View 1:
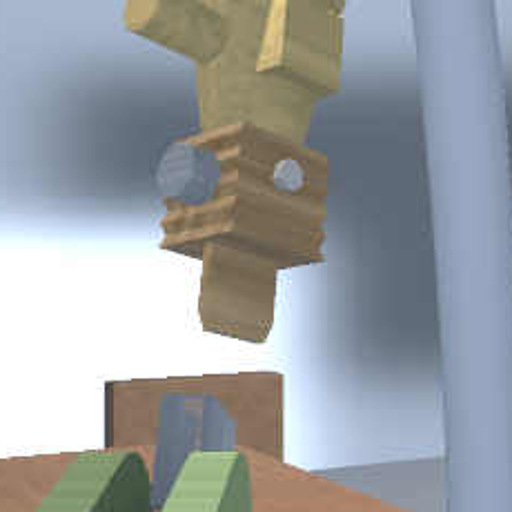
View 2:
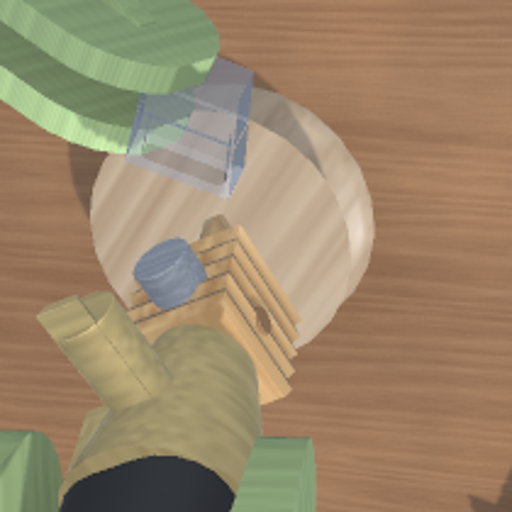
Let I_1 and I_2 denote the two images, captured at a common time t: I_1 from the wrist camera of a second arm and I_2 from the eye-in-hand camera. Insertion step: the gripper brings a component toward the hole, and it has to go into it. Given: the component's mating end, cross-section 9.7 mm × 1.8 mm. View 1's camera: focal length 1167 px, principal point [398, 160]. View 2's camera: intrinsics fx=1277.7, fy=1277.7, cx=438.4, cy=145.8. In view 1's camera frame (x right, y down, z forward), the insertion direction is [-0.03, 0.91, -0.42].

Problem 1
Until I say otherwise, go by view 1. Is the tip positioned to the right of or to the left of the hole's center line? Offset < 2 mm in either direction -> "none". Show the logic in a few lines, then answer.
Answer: Tip at [234, 336], hole at [201, 409]
Gap along the axis ≈ 9.2 mm
Pushed straight in, it lands at [226, 425]
Its miss has a component of 26.5 px to the right
Scale that way ≈ 10.25 px/mm
Offset = 26.5 / 10.25 = 2.6 mm
Final answer: right
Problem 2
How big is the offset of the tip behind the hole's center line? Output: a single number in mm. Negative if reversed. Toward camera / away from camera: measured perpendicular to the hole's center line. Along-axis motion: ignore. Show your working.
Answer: View 1: tip at [234, 336], hole at [201, 409]
View 2: tip at [233, 241], hole at [184, 164]
Let g be the gap along the axis, d the offset away from view 1's camera, and s the offset to the right in view 1
s ≈ 2.6 mm
In view 1 it looks 7.6 mm out along the axis: 0.98 g - 0.21 d = 7.6
In view 2 it looks 6.6 mm across the axis (right is positive): 1.0 d - 0.04 s = 6.6
Solving: g = 9.2 mm, d = 6.7 mm
Final answer: 6.7
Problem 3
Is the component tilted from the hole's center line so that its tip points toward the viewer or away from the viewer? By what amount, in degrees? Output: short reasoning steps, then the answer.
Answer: Tip at [234, 336]
30 mm back along its center line: [258, 74]
If it were straight, that would be at [256, 83]
The difference has a component of 9.6 px toward the viewer
At about 4.12 px/mm, that's 9.6 / 4.12 = 2.3 mm
Its tail end leans asin(2.3 / 30) = 4° that way, so its tip points away from the viewer
Final answer: 4° away
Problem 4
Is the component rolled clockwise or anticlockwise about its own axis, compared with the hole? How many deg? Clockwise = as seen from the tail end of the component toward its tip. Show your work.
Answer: Across its tip, its midline runs from [206, 330] to [261, 343]
Matched to the hole, that would run from [227, 329] to [240, 344]
So it's rolled about 38° clockwise
Final answer: 38° clockwise
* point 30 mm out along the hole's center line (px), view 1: [228, 128]
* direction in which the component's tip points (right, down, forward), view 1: [-0.04, 0.94, -0.34]
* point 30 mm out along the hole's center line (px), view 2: [155, 339]
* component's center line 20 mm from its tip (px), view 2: [205, 362]
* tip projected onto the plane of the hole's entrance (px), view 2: [238, 194]
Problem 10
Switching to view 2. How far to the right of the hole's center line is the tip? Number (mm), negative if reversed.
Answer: 6.4
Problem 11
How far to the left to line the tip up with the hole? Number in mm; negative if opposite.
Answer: 6.4
